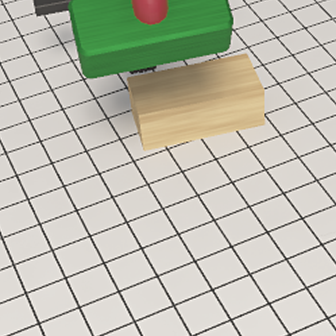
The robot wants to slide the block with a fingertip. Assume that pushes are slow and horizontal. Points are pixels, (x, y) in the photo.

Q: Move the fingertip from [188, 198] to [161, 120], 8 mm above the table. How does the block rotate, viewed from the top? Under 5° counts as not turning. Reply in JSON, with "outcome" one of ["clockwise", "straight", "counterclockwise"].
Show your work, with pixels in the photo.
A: In the photo, it goes mostly up.
The center of mass is at [196, 101]. Projected to the push's height, it's at [196, 108].
The push's line passes left of the center of mass.
Pushing up, left of the center of mass, turns it clockwise.
Answer: {"outcome": "clockwise"}
